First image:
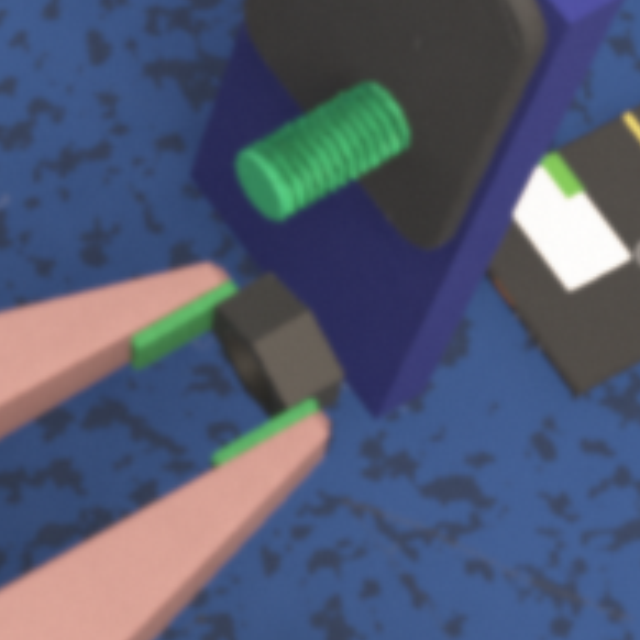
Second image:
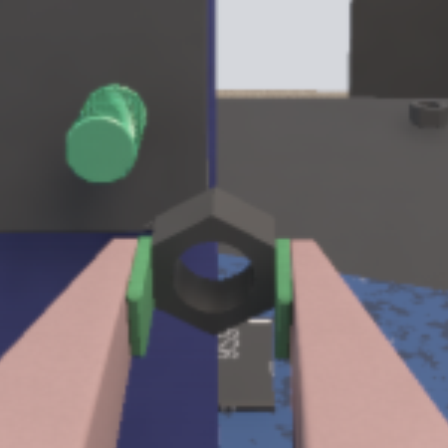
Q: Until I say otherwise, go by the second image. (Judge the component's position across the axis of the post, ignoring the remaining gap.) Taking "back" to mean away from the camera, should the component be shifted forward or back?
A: forward

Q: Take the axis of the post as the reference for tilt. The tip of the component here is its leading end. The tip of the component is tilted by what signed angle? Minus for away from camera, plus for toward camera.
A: +8°

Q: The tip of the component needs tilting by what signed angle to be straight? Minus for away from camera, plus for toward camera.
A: -8°

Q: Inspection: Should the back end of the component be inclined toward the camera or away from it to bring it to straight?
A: The back end should be inclined 8° toward the camera.

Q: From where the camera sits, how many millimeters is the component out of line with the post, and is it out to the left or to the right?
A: 17.8 mm, to the right

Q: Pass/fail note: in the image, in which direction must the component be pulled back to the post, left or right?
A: Left
